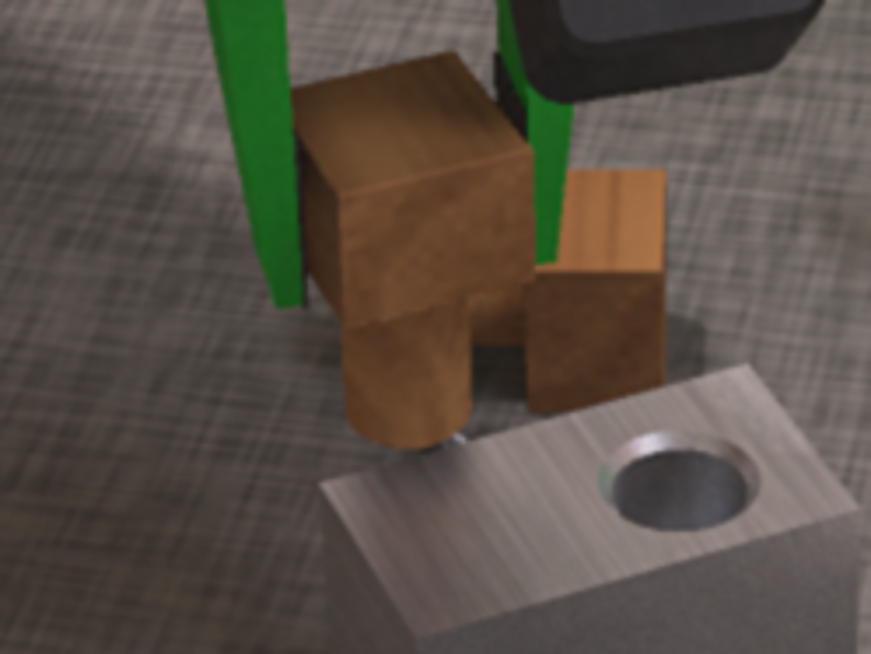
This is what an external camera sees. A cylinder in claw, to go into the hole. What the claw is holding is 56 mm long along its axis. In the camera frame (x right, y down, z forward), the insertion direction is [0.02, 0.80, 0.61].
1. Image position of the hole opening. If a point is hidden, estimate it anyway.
[679, 480]
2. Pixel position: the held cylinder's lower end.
[408, 419]
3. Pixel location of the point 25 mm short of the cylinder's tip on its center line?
[404, 288]
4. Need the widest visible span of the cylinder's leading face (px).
100
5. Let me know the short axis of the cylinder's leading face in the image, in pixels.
60
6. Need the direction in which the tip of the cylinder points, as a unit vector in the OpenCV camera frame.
[0.01, 0.80, 0.60]
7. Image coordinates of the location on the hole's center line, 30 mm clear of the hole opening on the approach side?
[678, 324]
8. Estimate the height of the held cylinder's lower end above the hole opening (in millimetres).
3
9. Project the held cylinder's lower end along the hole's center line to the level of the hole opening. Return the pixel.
[409, 434]
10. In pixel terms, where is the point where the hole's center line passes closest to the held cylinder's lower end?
[678, 465]
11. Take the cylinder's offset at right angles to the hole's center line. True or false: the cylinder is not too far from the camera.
False
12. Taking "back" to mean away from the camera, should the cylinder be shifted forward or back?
forward
